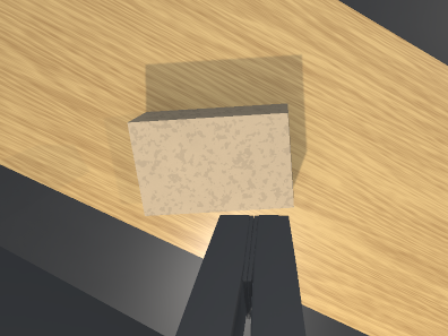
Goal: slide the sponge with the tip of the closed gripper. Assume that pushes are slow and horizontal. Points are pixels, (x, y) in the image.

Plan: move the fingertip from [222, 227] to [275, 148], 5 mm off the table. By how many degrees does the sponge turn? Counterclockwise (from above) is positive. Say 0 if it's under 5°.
35
